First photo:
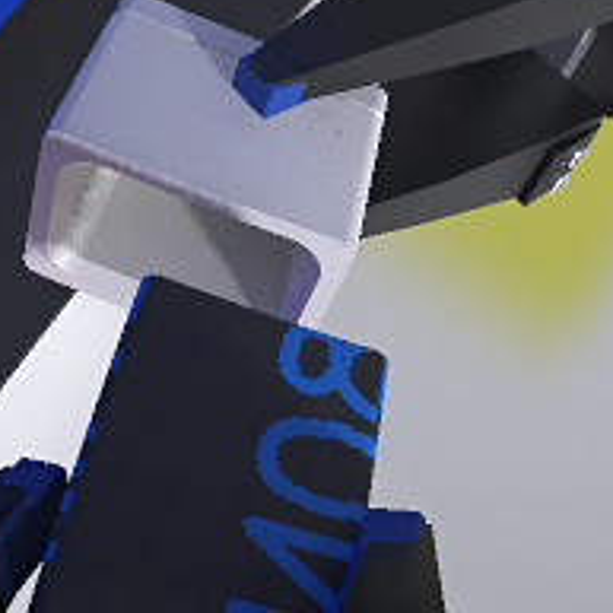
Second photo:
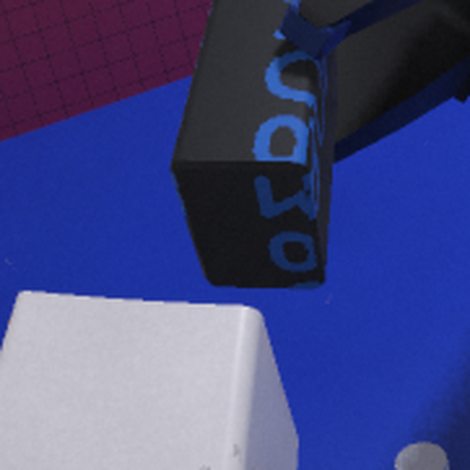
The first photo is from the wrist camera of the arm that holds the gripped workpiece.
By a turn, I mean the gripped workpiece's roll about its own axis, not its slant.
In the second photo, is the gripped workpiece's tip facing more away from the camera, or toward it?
toward

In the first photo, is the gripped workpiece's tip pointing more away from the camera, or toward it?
away

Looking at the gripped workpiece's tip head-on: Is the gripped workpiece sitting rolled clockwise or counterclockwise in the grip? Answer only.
counterclockwise

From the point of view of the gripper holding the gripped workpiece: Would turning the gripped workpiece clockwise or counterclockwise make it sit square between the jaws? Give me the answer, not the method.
counterclockwise

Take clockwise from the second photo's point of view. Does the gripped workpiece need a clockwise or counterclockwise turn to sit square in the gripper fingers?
clockwise
